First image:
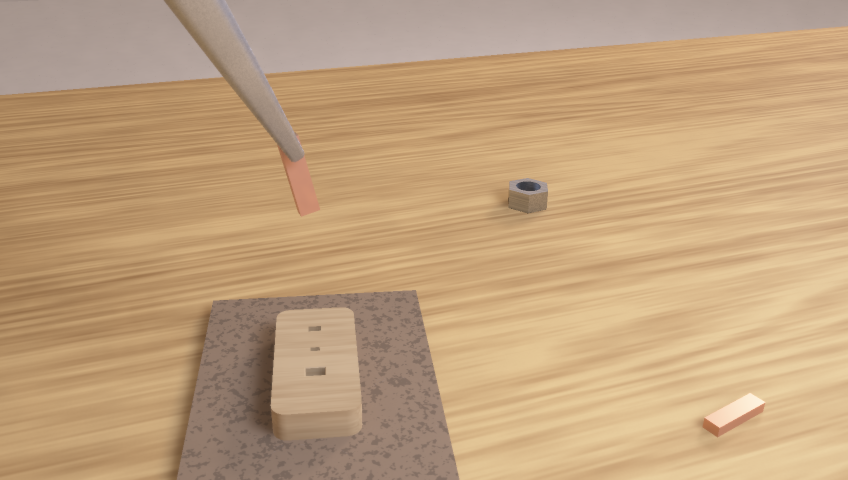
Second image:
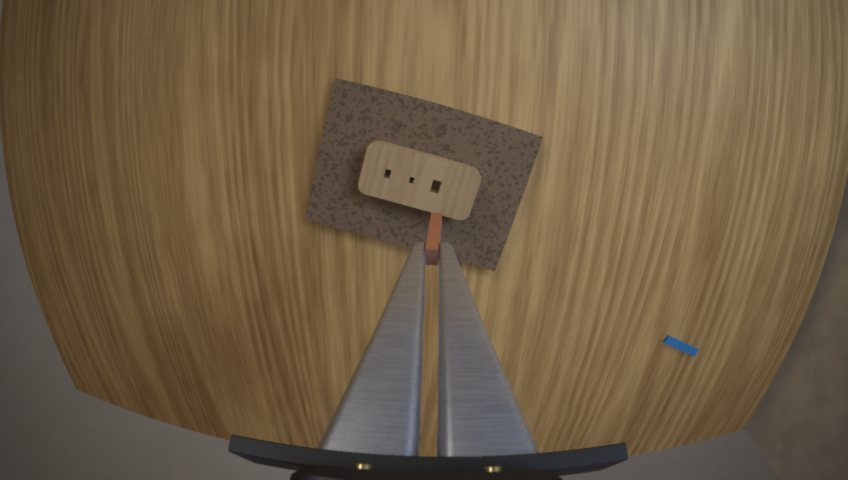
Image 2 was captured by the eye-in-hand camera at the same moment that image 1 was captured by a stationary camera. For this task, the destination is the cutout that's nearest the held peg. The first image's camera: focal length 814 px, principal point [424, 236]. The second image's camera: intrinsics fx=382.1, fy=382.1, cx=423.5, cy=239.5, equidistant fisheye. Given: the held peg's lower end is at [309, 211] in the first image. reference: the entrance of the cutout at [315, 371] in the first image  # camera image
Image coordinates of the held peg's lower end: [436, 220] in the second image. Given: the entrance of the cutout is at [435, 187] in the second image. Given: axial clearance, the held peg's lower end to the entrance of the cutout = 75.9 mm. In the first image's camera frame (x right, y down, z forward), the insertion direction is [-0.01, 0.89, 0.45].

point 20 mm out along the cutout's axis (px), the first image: [313, 332]
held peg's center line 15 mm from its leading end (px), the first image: [298, 176]
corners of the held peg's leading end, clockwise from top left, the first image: [297, 212], [316, 205], [320, 209], [301, 216]
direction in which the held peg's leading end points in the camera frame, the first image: [0.20, 0.87, 0.45]
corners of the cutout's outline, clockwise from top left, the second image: [433, 180], [441, 182], [438, 193], [429, 191]
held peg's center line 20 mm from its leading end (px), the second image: [433, 242]
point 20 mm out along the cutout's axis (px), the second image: [435, 194]
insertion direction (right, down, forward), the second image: [0.03, -0.36, 0.93]
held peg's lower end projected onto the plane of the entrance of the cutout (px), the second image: [436, 185]
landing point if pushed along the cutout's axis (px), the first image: [317, 370]

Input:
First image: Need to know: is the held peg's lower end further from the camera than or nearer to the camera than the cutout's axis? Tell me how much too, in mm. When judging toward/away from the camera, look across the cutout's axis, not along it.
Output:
further, 0.1 mm

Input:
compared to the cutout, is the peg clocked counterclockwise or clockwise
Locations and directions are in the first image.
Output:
counterclockwise

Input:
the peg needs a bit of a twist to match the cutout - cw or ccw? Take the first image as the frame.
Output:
cw

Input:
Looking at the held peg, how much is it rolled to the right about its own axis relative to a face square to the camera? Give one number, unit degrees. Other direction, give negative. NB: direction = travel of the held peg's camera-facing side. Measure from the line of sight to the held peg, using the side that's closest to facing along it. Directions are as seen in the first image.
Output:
+8

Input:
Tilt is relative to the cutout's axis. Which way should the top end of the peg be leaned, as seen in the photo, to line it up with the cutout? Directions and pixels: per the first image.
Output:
Right

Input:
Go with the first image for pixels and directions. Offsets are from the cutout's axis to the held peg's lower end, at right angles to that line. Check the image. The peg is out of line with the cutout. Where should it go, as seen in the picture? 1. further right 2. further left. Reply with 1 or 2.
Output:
2

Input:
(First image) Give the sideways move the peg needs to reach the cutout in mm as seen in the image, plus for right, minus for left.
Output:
-1.1 mm

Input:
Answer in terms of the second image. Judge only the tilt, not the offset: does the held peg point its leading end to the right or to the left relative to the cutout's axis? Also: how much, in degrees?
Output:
right, 4 degrees
